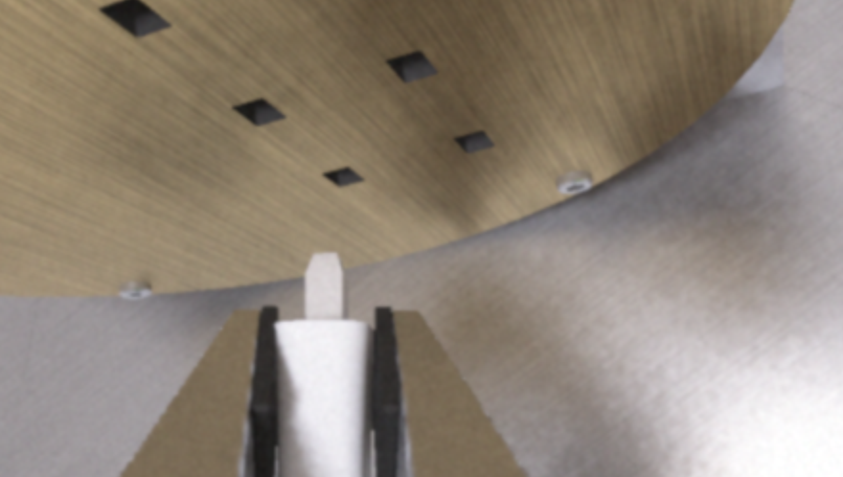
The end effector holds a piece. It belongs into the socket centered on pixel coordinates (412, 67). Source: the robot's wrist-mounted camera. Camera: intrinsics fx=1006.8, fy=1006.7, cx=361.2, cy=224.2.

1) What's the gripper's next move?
Tilt the piece's tail end 7° to the right and 6° nearer to the camera, pivoting on its tip. Roll it 17° anticlockwise, as seen from its tail end. Move the piece 14.0 mm to the right and 6.8 mm further from the camera. Then slide it straight in.
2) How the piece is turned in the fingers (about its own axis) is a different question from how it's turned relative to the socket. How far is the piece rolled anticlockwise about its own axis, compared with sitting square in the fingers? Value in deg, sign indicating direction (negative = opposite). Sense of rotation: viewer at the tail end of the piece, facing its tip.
7
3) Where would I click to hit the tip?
[327, 256]
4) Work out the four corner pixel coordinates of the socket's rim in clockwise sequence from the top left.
[384, 60], [420, 49], [439, 73], [404, 83]
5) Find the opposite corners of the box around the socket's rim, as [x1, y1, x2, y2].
[384, 49, 439, 83]
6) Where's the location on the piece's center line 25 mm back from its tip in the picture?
[326, 469]
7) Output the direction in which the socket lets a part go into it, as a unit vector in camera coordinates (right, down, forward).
[-0.12, -0.94, 0.32]
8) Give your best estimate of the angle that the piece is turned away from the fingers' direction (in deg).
48°
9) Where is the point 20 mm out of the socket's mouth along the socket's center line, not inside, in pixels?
[433, 204]
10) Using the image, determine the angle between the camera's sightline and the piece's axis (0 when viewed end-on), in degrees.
80°
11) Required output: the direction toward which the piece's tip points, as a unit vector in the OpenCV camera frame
[0.00, -0.98, 0.21]
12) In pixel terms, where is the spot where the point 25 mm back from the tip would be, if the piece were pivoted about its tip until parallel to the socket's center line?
[352, 466]
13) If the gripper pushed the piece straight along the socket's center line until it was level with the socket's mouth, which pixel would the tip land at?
[304, 57]
